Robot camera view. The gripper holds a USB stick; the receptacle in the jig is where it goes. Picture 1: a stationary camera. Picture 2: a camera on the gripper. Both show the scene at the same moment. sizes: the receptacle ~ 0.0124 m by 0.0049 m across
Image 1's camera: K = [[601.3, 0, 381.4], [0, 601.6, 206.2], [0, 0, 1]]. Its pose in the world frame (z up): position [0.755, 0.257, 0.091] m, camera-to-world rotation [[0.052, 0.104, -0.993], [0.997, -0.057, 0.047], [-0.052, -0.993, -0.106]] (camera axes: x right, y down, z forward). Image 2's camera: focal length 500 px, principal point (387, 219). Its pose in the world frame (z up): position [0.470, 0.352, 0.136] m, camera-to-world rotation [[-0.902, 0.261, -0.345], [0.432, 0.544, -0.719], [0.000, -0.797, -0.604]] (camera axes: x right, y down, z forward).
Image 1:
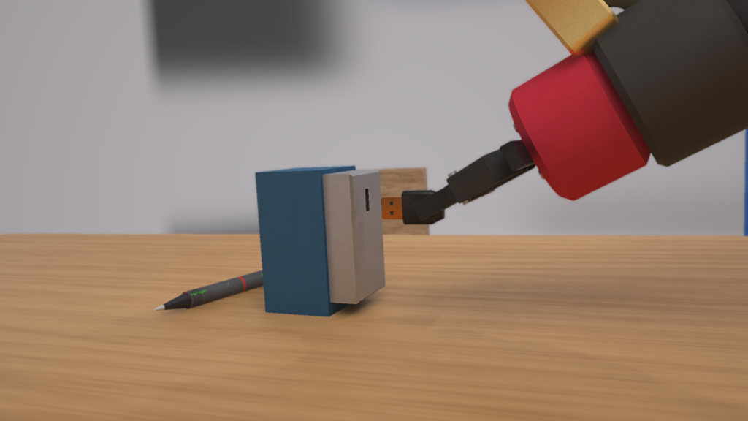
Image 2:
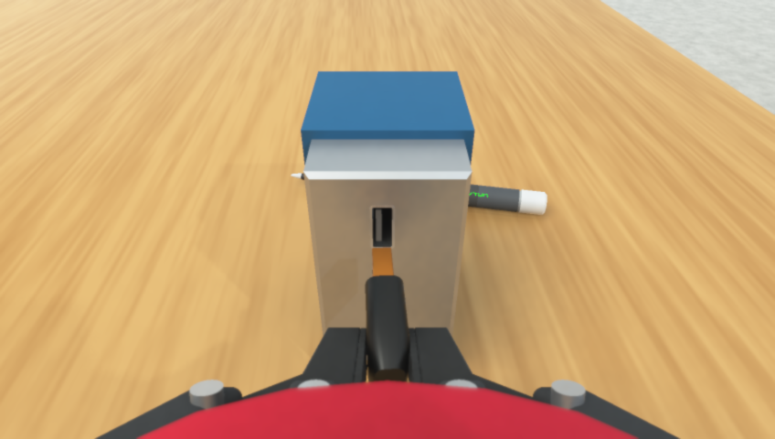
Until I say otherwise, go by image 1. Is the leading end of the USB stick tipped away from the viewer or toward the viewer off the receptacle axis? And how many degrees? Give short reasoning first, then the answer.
If it were straight, the USB stick would be seen about 67° from end-on
It's seen about 70° from end-on
Its rear end leans 70 - 67 = 3° away from the viewer, so its leading end points toward the viewer
Final answer: toward, 3°
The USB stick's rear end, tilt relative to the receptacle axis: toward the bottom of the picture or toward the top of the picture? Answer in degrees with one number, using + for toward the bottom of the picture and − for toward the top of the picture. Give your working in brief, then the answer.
Leading end at (382, 207)
10 mm back along its center line: (400, 207)
If it were straight, that would be at (400, 207)
The difference has a component of 0.1 px toward the top of the picture
At about 1.88 px/mm, that's 0.1 / 1.88 = 0.1 mm
Its rear end leans asin(0.1 / 10) = 1° that way, so its leading end points toward the bottom of the picture
Final answer: -1
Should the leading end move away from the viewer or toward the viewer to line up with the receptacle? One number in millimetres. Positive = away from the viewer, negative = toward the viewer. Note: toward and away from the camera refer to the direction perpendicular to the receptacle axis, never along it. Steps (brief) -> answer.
Image 1: leading end at (382, 207), receptacle at (367, 199)
Image 2: leading end at (381, 266), receptacle at (382, 227)
Let g be the gap along the axis, d the offset away from image 1's camera, and s the offset downward in image 1
s ≈ 4.4 mm
In image 1 it looks 8.5 mm out along the axis: 0.91 g + 0.41 d = 8.5
In image 2 it looks 0.0 mm across the axis (right is positive): 1.0 d - 0.09 s = 0.0
Solving: g = 9.2 mm, d = 0.4 mm
Final answer: -0.4
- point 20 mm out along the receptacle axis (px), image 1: (401, 199)
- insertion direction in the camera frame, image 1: [-0.92, 0.01, 0.39]
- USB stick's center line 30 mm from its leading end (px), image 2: (389, 373)
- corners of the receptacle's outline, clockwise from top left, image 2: (371, 207), (392, 207), (392, 247), (372, 247)
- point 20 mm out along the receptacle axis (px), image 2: (381, 285)
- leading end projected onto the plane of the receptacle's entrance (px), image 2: (382, 241)
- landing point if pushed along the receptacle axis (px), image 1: (367, 207)
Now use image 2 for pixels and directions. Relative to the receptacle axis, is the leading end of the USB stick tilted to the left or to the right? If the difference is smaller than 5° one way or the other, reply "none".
none
